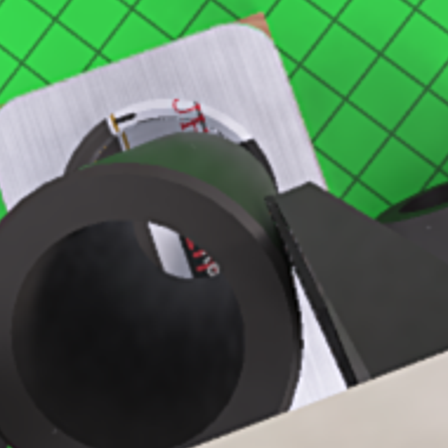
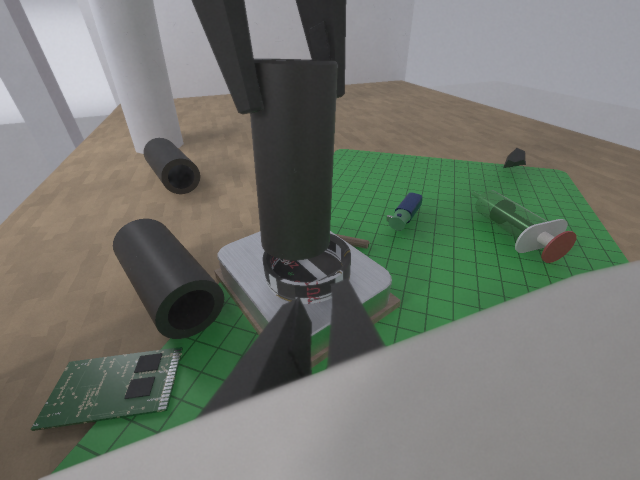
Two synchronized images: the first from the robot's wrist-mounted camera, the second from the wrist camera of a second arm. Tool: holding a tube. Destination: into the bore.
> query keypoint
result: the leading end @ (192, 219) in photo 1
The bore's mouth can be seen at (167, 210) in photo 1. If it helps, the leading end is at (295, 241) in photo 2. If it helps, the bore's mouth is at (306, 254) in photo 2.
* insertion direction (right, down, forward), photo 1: [0.08, 0.03, 1.00]
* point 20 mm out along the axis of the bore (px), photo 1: (163, 217)
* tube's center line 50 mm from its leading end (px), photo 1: (166, 264)
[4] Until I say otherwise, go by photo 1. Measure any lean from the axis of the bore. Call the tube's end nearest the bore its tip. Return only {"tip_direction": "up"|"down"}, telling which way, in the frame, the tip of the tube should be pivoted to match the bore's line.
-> {"tip_direction": "down"}
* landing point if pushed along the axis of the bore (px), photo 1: (192, 215)
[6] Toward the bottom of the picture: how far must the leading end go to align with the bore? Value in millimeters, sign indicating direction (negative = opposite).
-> -1.1
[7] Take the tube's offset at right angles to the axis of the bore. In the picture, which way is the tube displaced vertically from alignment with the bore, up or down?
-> Down
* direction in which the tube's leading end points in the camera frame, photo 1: [0.15, -0.03, 0.99]
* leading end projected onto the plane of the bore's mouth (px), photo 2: (296, 255)
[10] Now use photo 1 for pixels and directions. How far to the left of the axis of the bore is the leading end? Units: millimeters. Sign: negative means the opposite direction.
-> -5.9
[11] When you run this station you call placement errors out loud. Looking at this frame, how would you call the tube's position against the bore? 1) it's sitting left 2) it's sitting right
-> 2
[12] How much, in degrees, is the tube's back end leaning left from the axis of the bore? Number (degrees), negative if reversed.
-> +4
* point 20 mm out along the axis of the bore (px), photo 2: (305, 226)
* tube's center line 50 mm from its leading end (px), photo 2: (294, 154)
